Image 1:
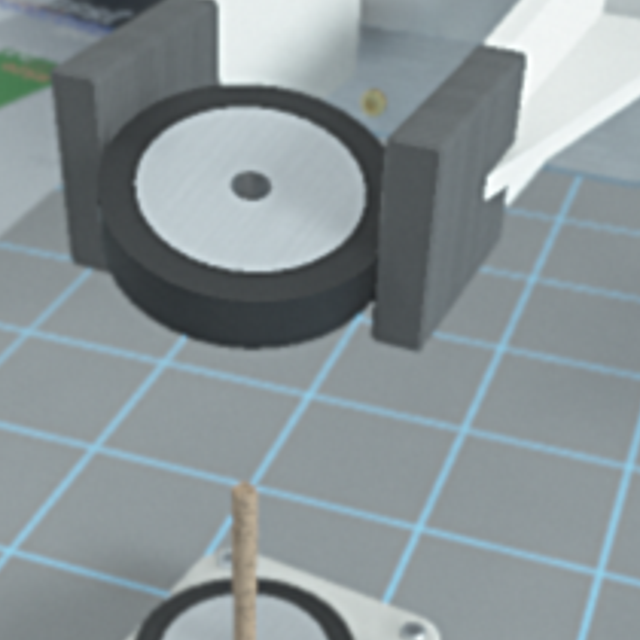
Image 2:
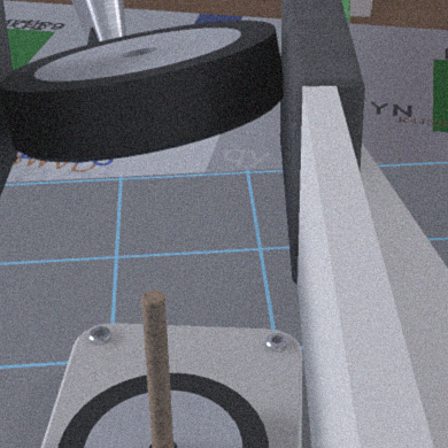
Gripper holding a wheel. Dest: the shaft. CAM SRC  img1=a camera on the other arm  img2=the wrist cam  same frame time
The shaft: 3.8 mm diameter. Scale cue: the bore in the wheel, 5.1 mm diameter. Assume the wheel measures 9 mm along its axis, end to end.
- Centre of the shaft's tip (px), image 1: (244,488)
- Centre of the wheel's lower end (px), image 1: (247,241)
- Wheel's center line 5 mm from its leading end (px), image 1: (249,211)
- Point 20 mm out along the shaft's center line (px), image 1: (243,369)
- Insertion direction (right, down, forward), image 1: [-0.01, 0.72, 0.69]
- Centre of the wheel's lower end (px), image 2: (152,117)
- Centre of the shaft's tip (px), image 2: (153,296)
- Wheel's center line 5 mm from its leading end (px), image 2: (144,82)
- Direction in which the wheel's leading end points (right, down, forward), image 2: [0.18, 0.96, 0.22]
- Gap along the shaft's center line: 35 mm
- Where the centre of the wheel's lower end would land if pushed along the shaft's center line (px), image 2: (164,320)
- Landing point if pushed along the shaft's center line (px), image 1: (248,463)

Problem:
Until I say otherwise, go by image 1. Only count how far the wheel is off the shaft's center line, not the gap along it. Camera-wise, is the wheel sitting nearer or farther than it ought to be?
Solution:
farther

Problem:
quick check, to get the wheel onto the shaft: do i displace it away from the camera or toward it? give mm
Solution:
toward the camera, 6 mm

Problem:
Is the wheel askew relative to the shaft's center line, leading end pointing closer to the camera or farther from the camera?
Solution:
Farther

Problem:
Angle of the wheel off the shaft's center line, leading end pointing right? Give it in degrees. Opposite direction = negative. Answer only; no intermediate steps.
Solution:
-3

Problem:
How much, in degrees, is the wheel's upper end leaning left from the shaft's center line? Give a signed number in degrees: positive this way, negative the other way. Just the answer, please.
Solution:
-3

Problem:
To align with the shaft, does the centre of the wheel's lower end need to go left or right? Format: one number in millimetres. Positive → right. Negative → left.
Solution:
-1

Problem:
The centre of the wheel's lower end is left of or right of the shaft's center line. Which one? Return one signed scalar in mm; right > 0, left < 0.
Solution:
+1
